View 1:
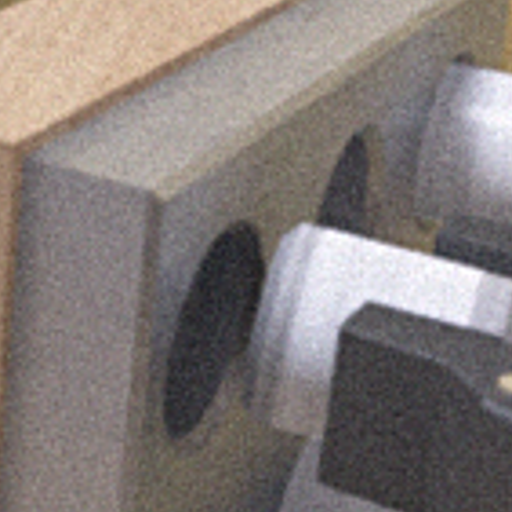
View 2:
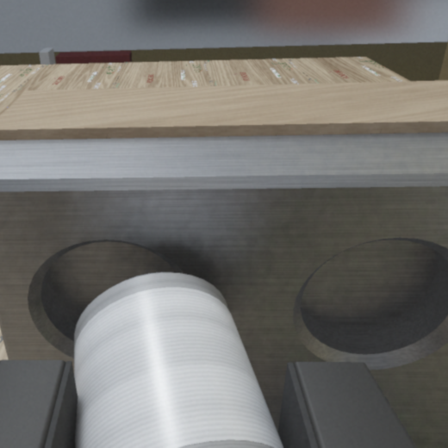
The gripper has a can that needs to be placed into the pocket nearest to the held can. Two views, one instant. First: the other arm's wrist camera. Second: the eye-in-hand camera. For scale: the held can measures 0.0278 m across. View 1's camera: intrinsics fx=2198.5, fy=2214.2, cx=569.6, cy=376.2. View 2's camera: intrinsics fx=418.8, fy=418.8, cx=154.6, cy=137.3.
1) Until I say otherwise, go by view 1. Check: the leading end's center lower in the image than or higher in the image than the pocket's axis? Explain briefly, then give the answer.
Leading end at [264, 318], pocket at [216, 338]
Gap along the axis ≈ 3.7 mm
Pushed straight in, it lands at [239, 311]
Its miss has a component of 32.3 px up in the image
Scale that way ≈ 7.38 px/mm
Offset = 32.3 / 7.38 = 4.4 mm
Answer: Higher
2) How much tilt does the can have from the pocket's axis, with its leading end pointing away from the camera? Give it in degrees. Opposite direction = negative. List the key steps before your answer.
If it were straight, the can would be seen about 72° from end-on
It's seen about 85° from end-on
Its rear end leans 85 - 72 = 13° away from the camera, so its leading end points towards the camera
Answer: -13
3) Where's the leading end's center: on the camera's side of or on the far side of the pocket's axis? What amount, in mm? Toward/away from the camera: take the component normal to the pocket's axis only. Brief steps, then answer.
View 1: leading end at [264, 318], pocket at [216, 338]
View 2: leading end at [151, 319], pocket at [112, 309]
Let g be the gap along the axis, d the offset away from view 1's camera, and s the offset downward in view 1
s ≈ -4.4 mm
In view 1 it looks 5.6 mm out along the axis: 0.95 g + 0.32 d = 5.6
In view 2 it looks 7.3 mm across the axis (right is positive): 0.97 d - 0.24 s = 7.3
Solving: g = 3.7 mm, d = 6.4 mm
Answer: Far side, 6.4 mm
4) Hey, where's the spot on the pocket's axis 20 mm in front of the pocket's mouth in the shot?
[354, 376]
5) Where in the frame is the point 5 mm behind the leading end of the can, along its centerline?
[299, 327]
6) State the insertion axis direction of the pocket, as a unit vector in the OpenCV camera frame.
[-0.95, -0.25, 0.17]
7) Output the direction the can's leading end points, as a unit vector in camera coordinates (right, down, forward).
[-0.96, -0.26, -0.06]
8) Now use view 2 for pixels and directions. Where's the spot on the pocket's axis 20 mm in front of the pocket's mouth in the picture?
[95, 413]
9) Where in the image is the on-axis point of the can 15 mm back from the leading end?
[167, 403]
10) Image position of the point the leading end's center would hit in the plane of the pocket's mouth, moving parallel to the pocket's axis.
[152, 304]
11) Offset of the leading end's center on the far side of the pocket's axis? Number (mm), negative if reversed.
-2.3
